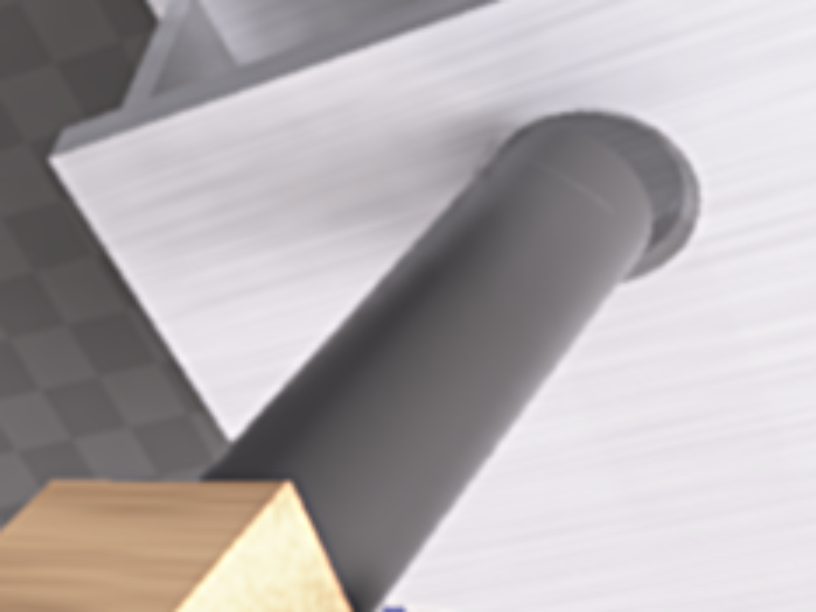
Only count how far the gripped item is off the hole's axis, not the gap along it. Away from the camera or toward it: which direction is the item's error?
Toward the camera.
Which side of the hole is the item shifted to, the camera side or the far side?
The camera side, 1.3 mm.
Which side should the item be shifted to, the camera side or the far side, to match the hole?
The far side, 1.3 mm.
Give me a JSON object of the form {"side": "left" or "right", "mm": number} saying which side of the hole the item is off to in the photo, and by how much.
{"side": "left", "mm": 1.2}
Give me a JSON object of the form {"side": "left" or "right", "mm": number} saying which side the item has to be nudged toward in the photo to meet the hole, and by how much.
{"side": "right", "mm": 1.2}
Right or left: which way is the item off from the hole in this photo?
It's off to the left.
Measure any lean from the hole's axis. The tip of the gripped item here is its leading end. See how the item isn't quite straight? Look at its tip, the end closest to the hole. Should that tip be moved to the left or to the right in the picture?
Left
